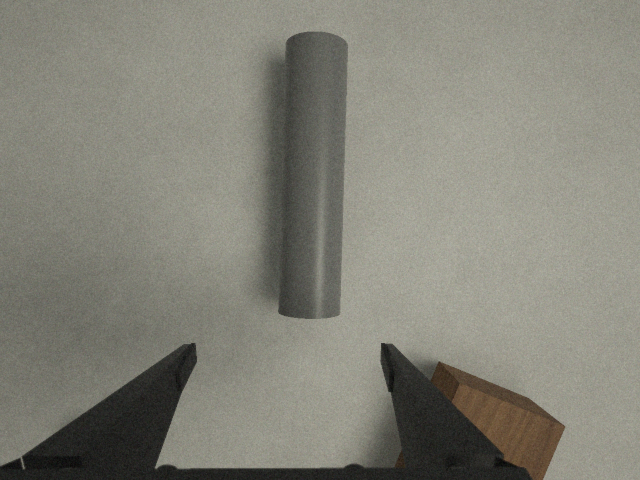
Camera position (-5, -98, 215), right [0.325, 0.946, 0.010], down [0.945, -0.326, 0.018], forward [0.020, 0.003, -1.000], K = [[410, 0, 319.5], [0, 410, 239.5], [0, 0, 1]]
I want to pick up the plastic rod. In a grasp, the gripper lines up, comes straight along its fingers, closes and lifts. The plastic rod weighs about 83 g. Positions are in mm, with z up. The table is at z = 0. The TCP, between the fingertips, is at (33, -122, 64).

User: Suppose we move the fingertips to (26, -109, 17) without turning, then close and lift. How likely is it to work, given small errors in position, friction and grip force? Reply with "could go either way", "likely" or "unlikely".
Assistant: likely
